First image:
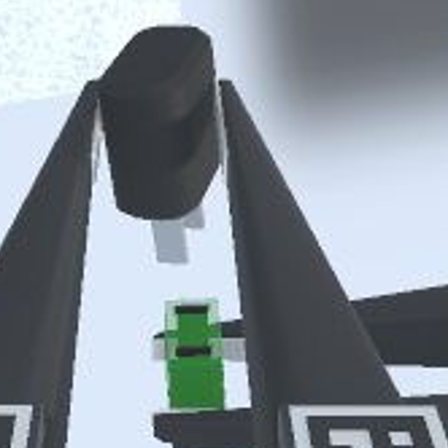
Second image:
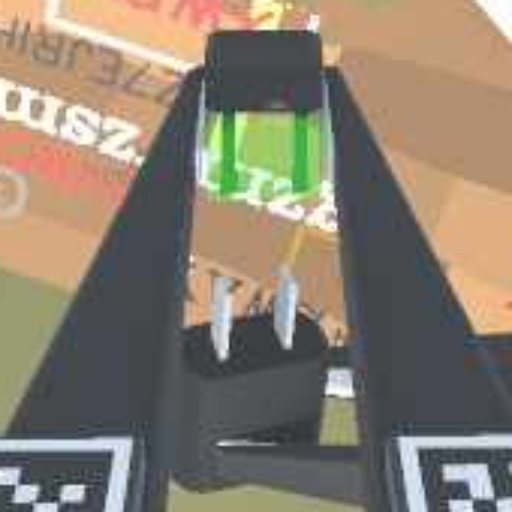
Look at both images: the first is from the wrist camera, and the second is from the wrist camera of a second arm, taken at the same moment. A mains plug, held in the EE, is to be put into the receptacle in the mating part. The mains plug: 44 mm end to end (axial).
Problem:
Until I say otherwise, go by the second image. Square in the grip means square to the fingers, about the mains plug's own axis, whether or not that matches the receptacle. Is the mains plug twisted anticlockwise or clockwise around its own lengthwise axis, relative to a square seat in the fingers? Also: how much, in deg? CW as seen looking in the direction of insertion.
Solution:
Clockwise, 17.8°

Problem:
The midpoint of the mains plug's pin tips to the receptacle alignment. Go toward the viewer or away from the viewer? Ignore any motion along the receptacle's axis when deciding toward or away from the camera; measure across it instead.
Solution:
Toward

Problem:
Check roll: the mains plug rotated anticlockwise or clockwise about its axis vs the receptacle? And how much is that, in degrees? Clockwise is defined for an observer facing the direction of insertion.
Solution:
Clockwise, 17.7°

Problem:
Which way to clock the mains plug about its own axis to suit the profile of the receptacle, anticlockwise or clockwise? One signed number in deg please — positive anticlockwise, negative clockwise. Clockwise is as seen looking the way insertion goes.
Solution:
17.7

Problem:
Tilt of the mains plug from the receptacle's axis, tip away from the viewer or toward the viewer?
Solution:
Toward

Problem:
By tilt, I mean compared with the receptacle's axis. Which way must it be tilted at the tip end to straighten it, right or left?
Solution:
left
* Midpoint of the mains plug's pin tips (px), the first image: (182, 244)
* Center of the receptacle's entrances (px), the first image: (192, 329)
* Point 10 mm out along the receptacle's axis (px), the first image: (190, 293)
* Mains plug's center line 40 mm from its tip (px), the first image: (157, 74)
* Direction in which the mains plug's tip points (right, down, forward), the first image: [0.14, 0.93, 0.34]
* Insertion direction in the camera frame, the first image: [0.07, 0.90, 0.42]
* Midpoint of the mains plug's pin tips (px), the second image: (256, 280)
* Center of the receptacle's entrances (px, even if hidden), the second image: (264, 181)
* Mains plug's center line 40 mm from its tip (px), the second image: (242, 437)
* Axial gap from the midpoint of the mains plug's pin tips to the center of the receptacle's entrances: 22.0 mm
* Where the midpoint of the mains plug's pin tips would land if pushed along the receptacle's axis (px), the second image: (255, 178)
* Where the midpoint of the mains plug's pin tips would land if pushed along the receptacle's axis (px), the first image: (187, 324)

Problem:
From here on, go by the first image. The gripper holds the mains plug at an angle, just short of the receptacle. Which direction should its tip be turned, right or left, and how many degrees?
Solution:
Left, 3.7 degrees

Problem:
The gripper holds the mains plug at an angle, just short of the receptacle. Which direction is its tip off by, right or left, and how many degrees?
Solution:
Right, 3.7 degrees

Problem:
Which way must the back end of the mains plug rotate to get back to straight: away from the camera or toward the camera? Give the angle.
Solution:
Toward the camera, 4.6°

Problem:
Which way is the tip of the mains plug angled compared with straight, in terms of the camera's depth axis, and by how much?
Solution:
Toward the camera, 4.6°
